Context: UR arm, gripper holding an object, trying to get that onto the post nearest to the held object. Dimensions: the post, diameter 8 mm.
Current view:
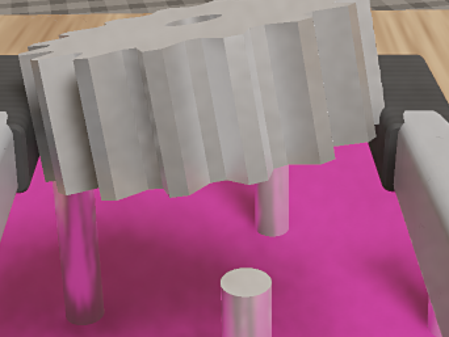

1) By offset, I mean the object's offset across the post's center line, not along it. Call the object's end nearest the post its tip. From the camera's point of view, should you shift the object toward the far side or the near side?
The far side
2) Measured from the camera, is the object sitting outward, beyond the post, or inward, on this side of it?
Inward
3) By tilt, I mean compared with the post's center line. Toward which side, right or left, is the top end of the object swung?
left
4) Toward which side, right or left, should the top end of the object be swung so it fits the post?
right
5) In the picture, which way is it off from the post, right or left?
left
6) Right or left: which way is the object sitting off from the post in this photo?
left
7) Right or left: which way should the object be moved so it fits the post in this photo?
right
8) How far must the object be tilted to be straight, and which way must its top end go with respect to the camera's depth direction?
11 degrees, top end toward the camera
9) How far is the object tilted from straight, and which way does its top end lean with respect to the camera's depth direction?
11 degrees, top end away from the camera
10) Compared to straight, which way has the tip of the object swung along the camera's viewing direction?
Toward the camera
